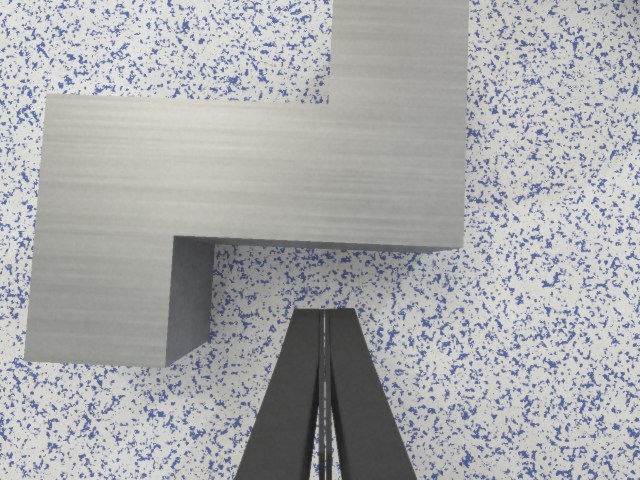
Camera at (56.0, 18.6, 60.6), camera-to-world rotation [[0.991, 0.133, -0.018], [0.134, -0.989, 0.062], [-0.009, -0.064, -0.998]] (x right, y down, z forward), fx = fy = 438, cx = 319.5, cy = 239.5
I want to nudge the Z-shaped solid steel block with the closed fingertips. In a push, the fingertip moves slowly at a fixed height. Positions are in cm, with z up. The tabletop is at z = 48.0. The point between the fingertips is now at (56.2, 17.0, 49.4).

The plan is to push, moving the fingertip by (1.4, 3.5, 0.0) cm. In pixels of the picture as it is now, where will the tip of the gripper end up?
(397, 199)

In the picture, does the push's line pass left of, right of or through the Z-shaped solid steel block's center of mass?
Right of it

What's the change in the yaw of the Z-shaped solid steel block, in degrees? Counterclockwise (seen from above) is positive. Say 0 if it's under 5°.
18

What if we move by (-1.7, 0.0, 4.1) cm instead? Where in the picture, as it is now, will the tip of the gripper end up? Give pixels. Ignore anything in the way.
(222, 351)

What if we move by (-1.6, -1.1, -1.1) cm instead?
(263, 355)
